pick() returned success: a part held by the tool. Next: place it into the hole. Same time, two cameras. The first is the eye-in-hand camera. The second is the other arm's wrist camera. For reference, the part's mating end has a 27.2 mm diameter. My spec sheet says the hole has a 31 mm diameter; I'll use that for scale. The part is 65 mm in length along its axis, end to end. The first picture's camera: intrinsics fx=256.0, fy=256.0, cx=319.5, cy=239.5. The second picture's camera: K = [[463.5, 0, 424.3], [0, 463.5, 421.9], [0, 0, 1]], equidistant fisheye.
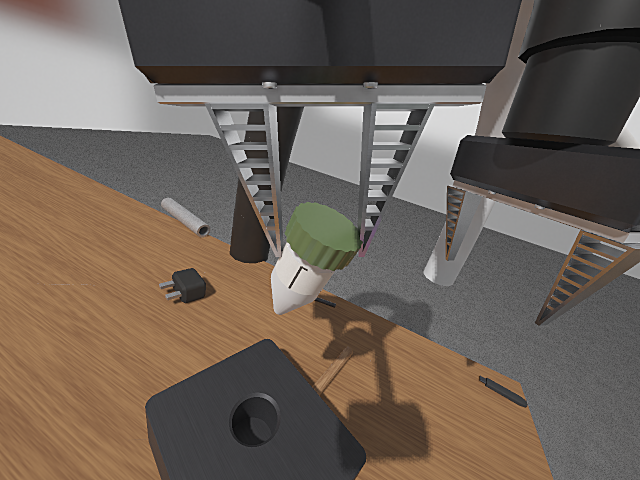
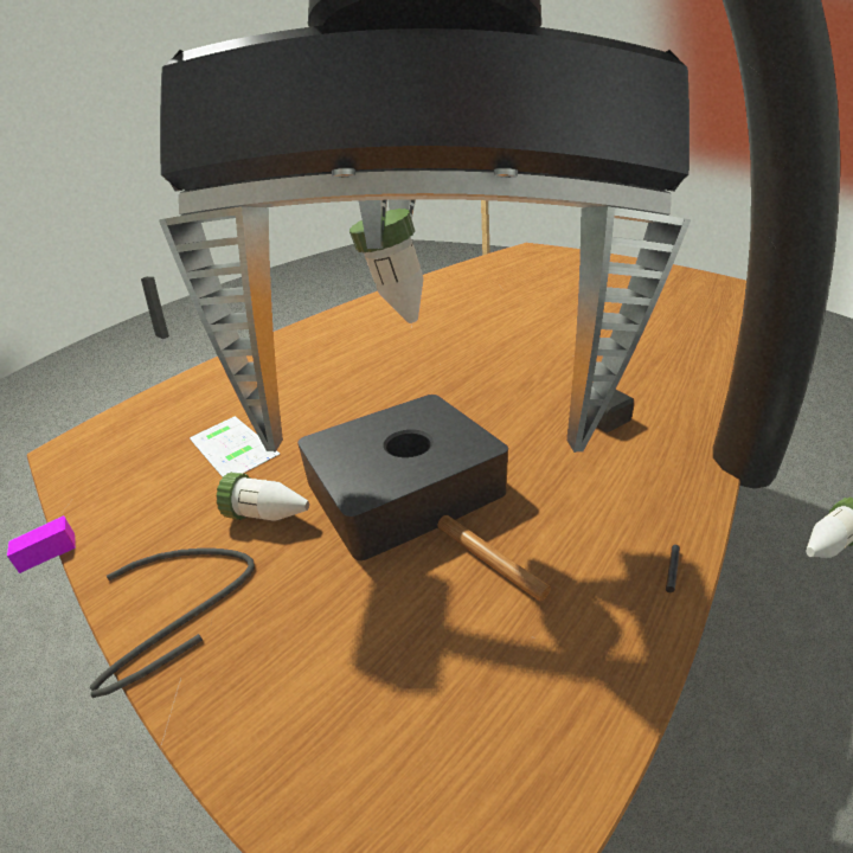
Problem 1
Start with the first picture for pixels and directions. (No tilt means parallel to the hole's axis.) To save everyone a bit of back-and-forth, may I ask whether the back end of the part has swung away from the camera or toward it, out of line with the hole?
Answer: Toward
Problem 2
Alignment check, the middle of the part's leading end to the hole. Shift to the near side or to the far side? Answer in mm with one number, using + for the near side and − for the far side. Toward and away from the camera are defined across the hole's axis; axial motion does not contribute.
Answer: 10
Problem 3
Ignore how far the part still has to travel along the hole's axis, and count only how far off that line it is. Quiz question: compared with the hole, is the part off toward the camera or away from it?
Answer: Away from it
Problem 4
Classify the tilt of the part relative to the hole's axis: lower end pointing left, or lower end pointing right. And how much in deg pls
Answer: 12° left
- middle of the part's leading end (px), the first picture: (279, 309)
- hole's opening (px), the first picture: (255, 417)
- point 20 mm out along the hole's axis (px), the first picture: (259, 400)
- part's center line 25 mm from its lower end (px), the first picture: (295, 282)
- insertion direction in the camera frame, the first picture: [-0.23, 0.87, 0.43]
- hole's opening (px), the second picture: (408, 442)
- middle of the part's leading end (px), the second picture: (412, 320)
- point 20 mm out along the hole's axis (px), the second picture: (405, 418)
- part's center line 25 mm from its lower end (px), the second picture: (400, 283)
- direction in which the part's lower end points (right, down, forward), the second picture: [0.27, 0.72, 0.64]
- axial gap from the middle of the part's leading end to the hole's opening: 89 mm
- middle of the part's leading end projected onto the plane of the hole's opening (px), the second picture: (422, 444)
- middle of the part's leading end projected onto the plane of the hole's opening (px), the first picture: (259, 402)
